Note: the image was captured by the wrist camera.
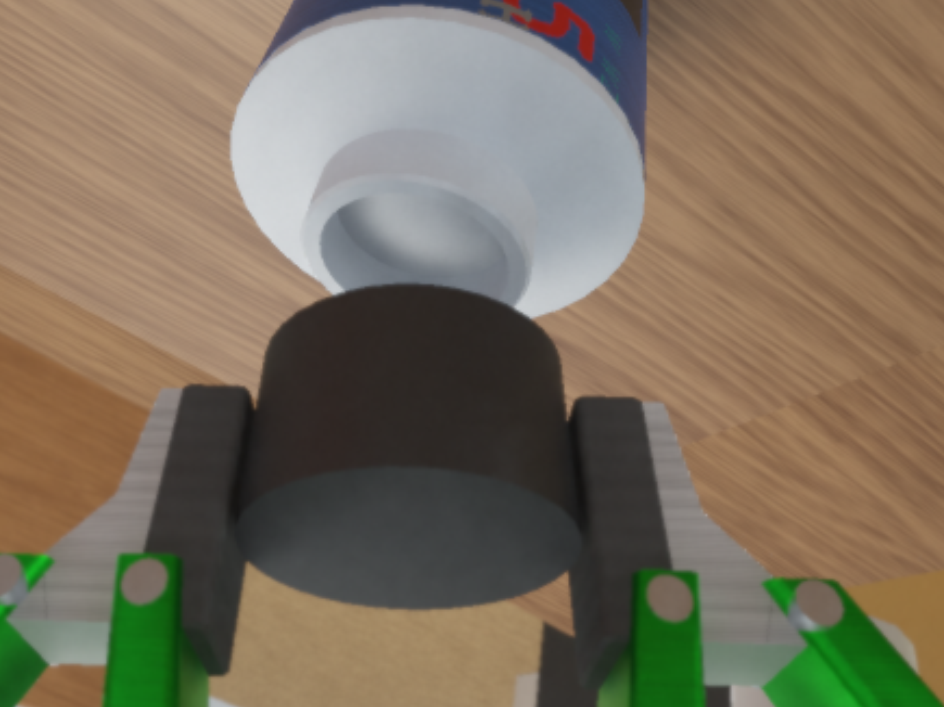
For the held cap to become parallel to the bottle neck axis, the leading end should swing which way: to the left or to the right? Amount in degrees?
right, 10 degrees
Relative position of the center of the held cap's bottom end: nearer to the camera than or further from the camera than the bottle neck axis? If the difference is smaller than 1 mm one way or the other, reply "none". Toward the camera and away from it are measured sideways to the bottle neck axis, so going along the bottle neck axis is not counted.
further
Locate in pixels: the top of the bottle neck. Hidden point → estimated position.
(412, 263)
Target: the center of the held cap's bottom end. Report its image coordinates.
(412, 375)
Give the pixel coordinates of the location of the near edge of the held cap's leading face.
(436, 283)
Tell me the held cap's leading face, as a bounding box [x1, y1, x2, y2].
[264, 282, 561, 448]
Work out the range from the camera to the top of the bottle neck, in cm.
12.6 cm
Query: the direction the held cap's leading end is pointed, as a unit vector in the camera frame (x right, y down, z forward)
[0.03, -0.73, 0.69]
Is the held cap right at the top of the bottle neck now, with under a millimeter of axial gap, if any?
no
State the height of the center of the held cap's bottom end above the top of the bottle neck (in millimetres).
18 mm
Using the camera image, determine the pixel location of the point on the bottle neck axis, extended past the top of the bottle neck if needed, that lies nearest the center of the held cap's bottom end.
(387, 360)
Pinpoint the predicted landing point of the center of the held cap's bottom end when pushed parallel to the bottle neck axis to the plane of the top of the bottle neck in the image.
(435, 277)
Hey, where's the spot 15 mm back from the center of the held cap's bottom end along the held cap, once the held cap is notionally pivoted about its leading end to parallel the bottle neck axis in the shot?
(388, 476)
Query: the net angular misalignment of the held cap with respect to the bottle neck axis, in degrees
10 degrees
